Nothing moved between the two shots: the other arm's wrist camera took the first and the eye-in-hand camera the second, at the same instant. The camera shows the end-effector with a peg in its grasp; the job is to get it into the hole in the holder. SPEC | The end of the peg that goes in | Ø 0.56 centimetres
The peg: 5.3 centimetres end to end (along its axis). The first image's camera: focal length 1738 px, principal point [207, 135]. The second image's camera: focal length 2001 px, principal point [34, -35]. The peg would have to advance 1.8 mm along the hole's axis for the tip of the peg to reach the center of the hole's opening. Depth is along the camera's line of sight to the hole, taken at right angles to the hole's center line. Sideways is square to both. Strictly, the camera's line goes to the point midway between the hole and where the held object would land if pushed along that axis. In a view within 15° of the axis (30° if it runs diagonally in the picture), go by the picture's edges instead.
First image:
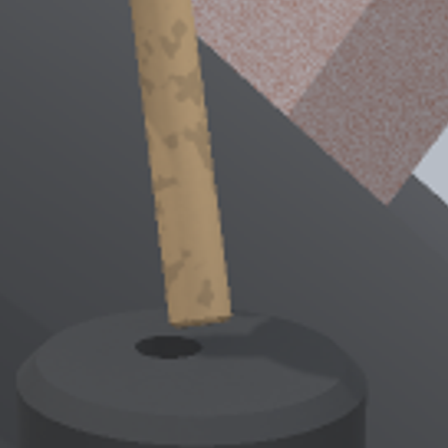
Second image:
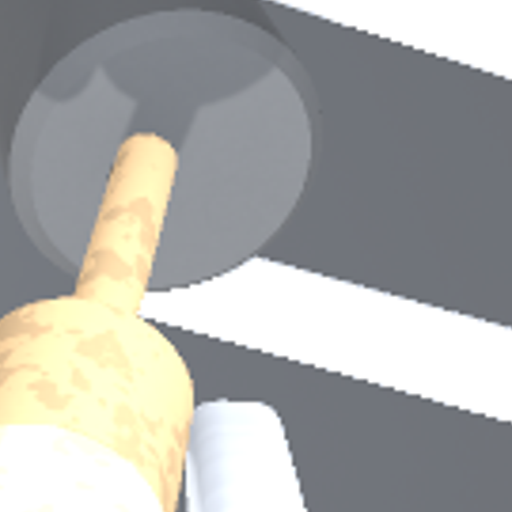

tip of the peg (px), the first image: [201, 324]
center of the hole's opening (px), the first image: [168, 346]
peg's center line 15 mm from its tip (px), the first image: [180, 159]
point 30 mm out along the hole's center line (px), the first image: [171, 14]
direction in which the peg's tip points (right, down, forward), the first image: [0.13, 0.98, -0.13]
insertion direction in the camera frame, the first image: [-0.01, 0.97, 0.22]
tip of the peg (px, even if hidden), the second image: [147, 158]
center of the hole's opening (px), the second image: [139, 177]
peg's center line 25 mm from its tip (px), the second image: [105, 306]
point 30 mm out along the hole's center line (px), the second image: [226, 362]
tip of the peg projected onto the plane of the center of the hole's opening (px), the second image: [143, 148]
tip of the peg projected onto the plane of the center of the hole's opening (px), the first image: [201, 343]
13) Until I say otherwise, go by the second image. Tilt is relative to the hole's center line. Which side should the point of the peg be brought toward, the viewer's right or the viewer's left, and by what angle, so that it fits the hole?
The viewer's left, 20°
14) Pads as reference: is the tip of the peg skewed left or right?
right
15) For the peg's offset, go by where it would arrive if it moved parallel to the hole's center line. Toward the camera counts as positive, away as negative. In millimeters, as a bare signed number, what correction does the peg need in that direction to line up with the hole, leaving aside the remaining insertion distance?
-2.7
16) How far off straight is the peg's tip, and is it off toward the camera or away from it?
9°, away from the camera
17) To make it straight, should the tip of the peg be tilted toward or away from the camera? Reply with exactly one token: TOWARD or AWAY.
TOWARD
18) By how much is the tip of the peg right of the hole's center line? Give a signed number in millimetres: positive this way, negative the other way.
1.5
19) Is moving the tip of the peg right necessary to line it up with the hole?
no
